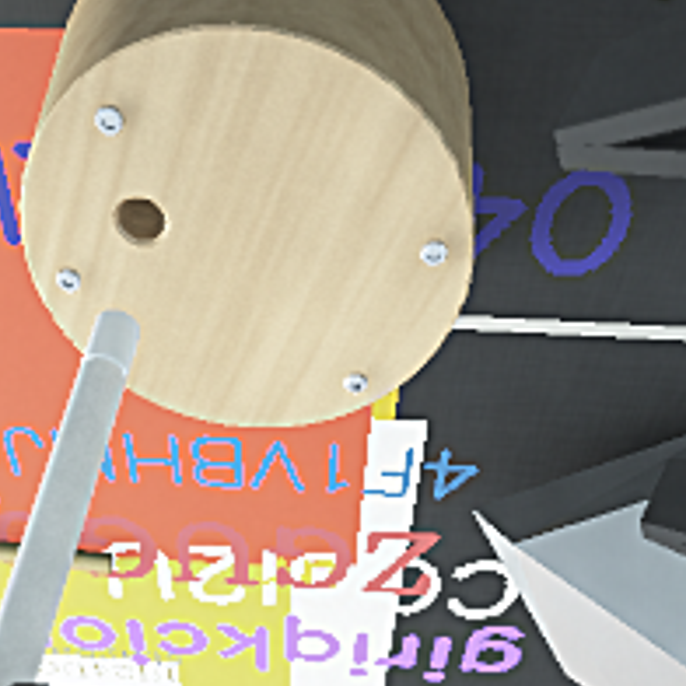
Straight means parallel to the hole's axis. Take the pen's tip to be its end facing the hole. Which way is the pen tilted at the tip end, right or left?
Right
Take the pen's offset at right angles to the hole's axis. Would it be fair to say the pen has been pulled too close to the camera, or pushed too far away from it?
pushed
